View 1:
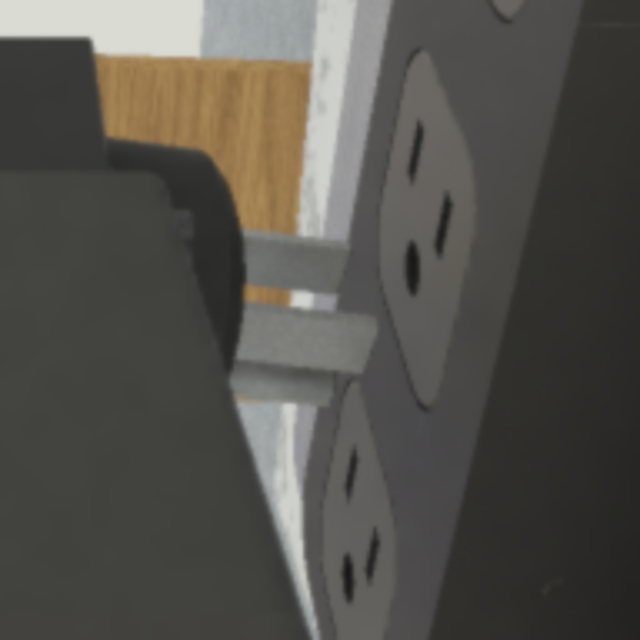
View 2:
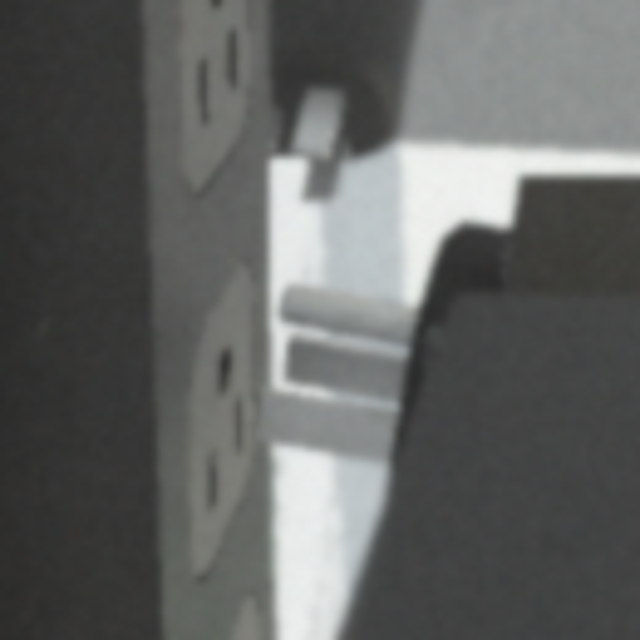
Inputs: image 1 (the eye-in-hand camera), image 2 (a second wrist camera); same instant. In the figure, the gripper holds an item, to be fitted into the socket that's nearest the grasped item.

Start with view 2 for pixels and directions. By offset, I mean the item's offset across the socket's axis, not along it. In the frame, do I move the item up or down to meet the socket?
down

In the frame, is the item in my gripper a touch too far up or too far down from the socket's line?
up

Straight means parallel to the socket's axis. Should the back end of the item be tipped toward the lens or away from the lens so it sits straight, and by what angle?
Toward the lens, 2.5°

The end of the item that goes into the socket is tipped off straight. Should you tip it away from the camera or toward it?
away

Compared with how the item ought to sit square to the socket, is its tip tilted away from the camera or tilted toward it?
Toward it

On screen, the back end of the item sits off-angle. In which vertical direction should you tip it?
Up

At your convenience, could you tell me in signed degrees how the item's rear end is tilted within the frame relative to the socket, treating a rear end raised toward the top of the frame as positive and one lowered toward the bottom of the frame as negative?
-7.8°

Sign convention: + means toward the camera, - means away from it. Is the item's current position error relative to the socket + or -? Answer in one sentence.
The error is +.
